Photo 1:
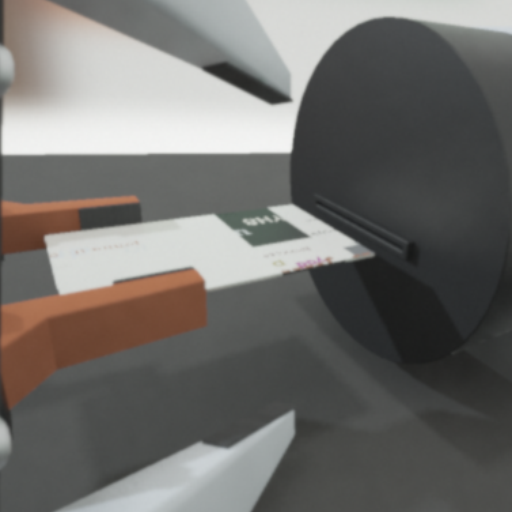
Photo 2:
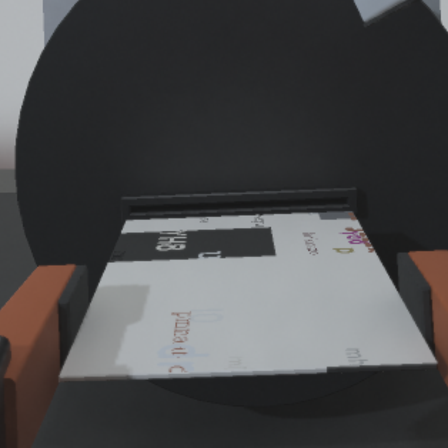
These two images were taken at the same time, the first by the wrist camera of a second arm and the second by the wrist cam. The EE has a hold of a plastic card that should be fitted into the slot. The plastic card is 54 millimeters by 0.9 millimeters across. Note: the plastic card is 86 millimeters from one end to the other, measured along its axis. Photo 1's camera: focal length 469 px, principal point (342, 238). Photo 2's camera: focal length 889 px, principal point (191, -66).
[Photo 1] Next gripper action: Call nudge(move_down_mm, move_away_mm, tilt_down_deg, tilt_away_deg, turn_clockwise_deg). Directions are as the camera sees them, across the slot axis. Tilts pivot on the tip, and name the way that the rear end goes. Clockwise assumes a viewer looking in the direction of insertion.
nudge(0.1, -0.1, 0, 0, 0)

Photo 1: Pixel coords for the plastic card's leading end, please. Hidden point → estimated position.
(328, 227)

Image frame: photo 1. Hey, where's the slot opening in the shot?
(353, 223)

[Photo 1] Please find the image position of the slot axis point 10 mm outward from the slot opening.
(331, 227)

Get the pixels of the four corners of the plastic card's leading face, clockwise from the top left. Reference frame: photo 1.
(294, 205), (372, 251), (371, 254), (294, 207)

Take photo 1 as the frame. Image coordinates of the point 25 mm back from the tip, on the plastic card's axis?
(265, 237)

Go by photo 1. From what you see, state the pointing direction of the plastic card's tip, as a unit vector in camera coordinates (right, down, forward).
[0.82, -0.15, 0.55]

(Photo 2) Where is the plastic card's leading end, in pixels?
(238, 217)

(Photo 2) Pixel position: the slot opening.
(238, 206)

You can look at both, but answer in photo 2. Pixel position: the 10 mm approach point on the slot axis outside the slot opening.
(239, 216)

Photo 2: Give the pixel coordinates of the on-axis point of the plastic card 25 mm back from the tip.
(240, 248)

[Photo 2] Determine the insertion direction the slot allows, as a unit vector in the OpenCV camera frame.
[0.04, 0.06, 1.00]

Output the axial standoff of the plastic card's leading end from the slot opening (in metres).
0.011

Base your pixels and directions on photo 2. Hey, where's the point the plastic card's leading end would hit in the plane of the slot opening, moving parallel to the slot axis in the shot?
(238, 206)

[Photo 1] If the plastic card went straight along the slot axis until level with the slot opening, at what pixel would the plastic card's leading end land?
(353, 223)
